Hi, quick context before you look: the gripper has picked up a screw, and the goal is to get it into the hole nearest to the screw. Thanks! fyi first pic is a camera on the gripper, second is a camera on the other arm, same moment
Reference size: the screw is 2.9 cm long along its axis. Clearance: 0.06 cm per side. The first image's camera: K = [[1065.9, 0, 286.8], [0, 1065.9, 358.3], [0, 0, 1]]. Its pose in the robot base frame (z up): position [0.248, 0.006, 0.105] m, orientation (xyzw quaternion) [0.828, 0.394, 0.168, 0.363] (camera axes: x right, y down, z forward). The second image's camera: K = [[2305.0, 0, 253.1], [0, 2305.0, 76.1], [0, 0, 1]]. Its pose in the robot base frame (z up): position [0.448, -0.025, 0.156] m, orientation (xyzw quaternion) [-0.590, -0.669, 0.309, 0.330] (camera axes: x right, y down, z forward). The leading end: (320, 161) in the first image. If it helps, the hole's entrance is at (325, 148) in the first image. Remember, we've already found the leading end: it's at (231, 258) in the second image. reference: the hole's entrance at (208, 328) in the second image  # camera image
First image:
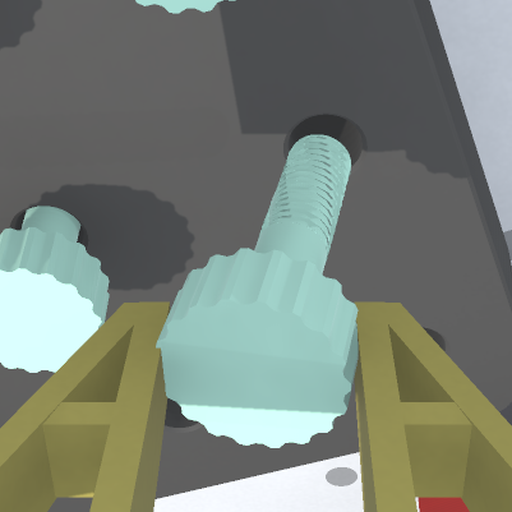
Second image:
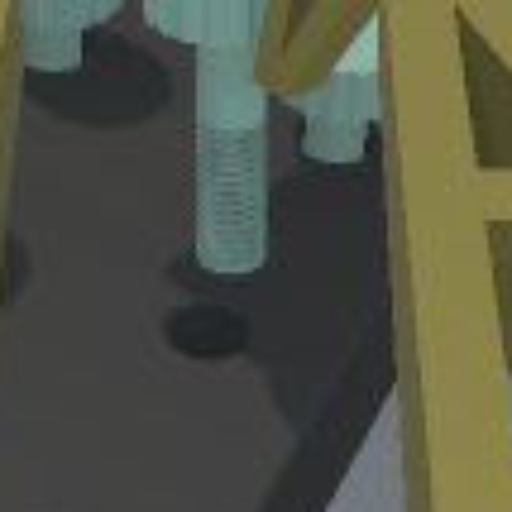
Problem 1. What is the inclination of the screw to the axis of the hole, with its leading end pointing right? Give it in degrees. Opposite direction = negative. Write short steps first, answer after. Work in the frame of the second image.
Leading end at (231, 258)
20 mm back along its center line: (230, 49)
If it were straight, that would be at (249, 73)
The difference has a component of 20.3 px left
At about 12.12 px/mm, that's 20.3 / 12.12 = 1.7 mm
Its tail end leans asin(1.7 / 20) = 5° that way, so its leading end points right
=> 5
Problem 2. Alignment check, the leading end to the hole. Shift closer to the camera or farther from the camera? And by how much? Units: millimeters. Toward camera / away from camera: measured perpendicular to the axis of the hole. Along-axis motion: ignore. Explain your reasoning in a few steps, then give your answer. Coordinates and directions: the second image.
The second image: leading end at (231, 258), hole at (208, 328)
The first image: leading end at (320, 161), hole at (325, 148)
Let g be the gap along the axis, d the offset away from the second image's camera, and s the offset to the right in the second image
s ≈ 1.5 mm
In the second image it looks 6.2 mm out along the axis: 0.74 g + 0.68 d = 6.2
In the first image it looks 1.1 mm out along the axis: 0.59 g - 0.63 d - 0.51 s = 1.1
Solving: g = 6.0 mm, d = 2.6 mm
=> 2.6 mm closer
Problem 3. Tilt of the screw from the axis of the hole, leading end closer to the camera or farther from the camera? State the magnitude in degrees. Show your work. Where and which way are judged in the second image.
If it were straight, the screw would be seen about 49° from end-on
It's seen about 60° from end-on
Its tail end leans 60 - 49 = 11° farther from the camera, so its leading end points closer to the camera
=> 11° closer
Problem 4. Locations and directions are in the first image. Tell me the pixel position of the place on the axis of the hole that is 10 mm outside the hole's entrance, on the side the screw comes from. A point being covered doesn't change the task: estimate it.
(327, 214)
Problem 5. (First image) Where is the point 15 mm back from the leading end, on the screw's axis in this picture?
(289, 258)
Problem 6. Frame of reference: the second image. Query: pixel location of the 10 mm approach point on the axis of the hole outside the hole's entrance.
(215, 241)
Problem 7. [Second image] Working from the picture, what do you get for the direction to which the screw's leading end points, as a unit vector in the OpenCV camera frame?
[0.00, 0.90, 0.43]
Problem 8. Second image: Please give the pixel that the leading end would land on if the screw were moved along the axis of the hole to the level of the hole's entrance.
(226, 309)
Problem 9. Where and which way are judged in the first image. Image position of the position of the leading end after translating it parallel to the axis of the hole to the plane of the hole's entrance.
(319, 123)
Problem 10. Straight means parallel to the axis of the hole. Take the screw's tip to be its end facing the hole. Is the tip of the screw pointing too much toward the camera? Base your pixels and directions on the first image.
No
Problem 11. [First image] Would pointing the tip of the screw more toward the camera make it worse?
No
